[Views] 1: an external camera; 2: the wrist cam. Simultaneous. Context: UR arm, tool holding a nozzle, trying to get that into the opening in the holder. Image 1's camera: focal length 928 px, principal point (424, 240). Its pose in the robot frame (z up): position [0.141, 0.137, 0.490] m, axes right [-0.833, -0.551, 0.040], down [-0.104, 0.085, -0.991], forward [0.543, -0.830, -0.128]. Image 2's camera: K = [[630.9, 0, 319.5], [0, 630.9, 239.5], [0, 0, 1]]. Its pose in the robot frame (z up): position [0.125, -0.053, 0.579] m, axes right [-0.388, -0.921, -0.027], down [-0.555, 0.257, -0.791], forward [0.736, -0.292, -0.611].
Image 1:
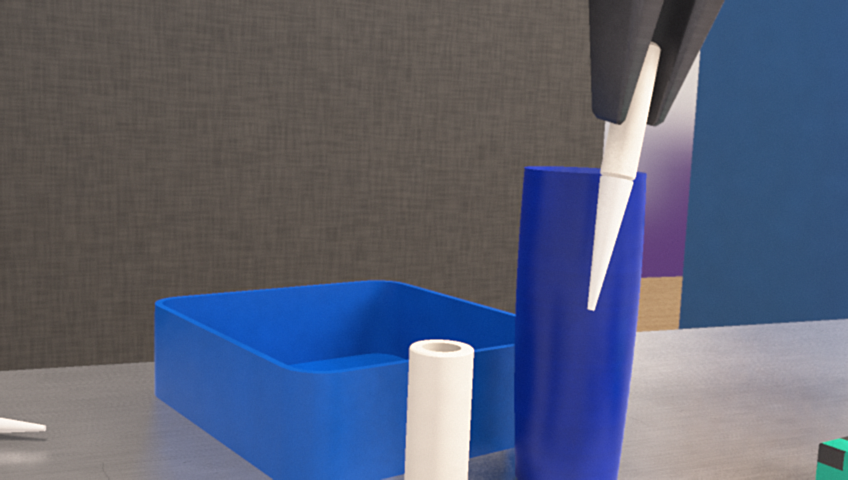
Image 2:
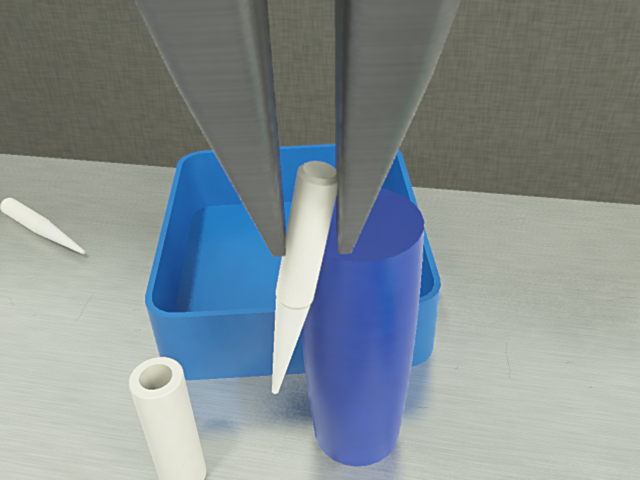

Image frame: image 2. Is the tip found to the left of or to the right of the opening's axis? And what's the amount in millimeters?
Right, 31.3 mm

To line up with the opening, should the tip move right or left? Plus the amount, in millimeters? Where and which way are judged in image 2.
Left, 31.3 mm

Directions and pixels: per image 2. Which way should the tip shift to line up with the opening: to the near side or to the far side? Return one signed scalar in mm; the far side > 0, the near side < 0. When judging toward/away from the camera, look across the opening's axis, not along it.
23.1

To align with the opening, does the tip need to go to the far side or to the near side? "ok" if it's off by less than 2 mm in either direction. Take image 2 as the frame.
Far side

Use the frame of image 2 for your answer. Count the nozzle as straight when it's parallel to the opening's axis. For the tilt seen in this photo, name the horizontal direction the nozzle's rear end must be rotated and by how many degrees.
Left, 11°

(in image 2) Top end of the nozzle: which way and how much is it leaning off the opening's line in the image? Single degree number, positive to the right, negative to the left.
11°
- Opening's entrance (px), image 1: (441, 347)
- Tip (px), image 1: (590, 309)
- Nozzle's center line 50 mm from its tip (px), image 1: (629, 117)
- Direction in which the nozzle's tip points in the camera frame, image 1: [-0.20, 0.98, 0.00]
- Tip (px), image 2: (275, 391)
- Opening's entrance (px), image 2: (155, 376)
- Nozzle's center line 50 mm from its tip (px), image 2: (304, 243)
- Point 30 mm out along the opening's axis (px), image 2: (134, 302)
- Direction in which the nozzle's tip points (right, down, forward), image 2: [-0.17, 0.79, 0.59]
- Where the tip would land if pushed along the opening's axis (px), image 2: (277, 412)
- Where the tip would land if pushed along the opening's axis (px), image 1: (588, 344)

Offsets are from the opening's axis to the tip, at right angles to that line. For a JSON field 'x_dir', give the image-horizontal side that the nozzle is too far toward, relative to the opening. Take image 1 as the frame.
right

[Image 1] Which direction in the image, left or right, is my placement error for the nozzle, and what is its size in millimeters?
Right, 36.5 mm
